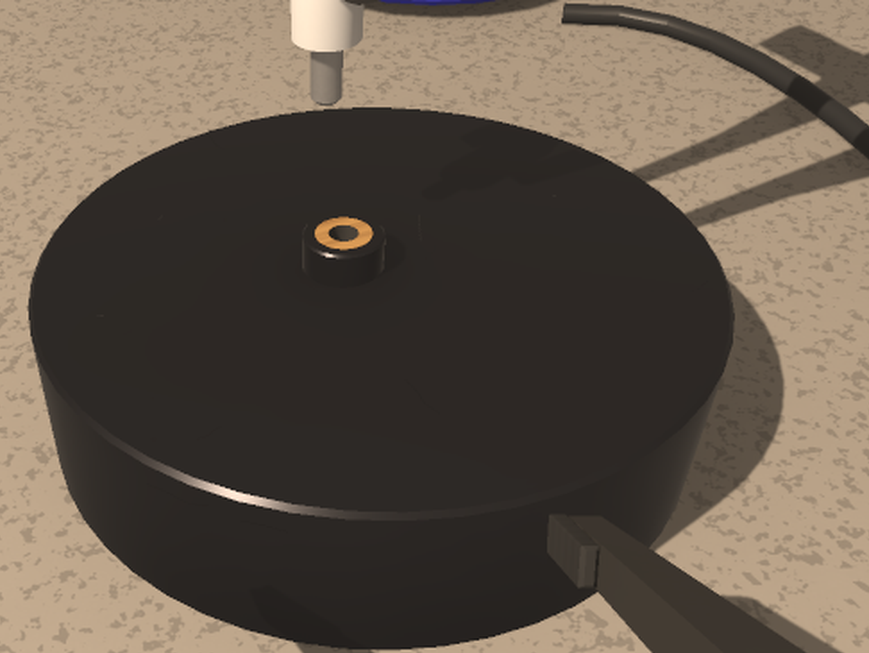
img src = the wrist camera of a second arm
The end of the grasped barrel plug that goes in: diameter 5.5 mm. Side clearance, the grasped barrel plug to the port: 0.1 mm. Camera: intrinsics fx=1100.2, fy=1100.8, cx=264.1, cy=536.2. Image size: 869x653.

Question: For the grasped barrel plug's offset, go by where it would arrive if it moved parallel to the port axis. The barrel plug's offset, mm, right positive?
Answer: -4 mm

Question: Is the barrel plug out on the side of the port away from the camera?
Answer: Yes
